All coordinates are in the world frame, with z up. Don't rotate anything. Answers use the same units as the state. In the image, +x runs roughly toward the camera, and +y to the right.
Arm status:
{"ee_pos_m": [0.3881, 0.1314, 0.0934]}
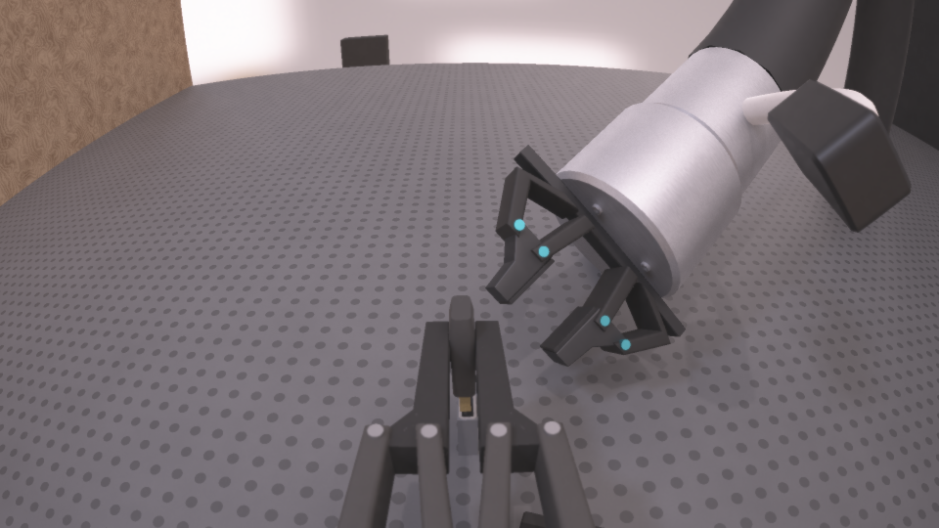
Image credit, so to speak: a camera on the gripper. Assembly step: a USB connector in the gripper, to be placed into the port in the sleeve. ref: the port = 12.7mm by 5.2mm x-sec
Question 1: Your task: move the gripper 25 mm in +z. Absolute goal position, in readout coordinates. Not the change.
[0.3881, 0.1314, 0.1184]
